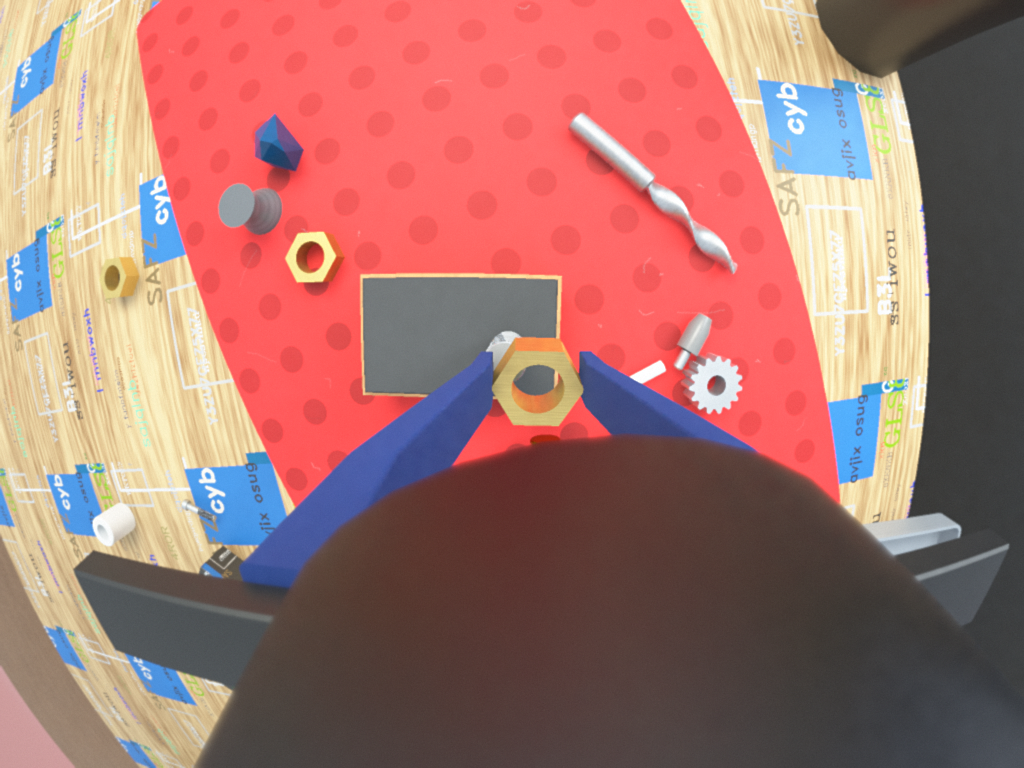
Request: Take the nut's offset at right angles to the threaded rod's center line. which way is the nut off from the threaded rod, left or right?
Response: right
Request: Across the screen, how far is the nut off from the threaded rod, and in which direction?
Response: 11 mm to the right
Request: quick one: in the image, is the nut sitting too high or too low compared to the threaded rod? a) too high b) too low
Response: b
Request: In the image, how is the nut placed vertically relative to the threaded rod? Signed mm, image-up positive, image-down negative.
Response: -2 mm
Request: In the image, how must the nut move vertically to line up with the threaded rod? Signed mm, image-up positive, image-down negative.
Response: +2 mm
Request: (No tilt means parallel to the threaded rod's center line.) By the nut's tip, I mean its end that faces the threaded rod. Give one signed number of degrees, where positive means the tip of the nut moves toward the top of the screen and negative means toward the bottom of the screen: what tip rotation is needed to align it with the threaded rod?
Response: -11.7
